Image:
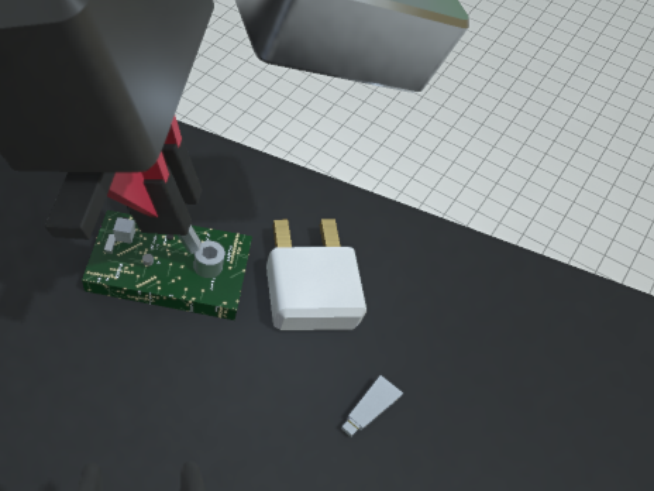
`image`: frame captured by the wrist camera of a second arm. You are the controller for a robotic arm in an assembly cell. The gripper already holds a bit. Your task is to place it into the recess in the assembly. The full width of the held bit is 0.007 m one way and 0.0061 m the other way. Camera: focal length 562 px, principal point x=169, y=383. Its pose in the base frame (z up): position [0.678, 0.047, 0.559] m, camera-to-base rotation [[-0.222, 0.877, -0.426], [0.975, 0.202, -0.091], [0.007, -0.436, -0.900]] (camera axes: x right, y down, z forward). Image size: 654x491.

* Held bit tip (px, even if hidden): x=194, y=247
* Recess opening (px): x=209, y=252
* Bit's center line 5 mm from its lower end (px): x=190, y=240
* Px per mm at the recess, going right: 2.3
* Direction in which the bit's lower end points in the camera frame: [0.41, 0.40, 0.82]
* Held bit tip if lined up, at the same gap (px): x=209, y=250
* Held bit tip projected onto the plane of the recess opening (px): x=194, y=249

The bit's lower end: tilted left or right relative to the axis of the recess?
Right

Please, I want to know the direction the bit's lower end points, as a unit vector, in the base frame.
[-0.09, 0.41, -0.91]

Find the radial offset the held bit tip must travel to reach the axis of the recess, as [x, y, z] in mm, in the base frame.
[0.2, 6.8, 0.0]

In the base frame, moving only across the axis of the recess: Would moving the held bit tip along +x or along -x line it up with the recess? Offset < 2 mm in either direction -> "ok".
ok

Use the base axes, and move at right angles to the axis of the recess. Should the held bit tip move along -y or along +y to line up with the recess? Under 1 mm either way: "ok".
+y

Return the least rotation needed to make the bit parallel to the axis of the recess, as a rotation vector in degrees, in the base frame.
[-24, -5, 0]
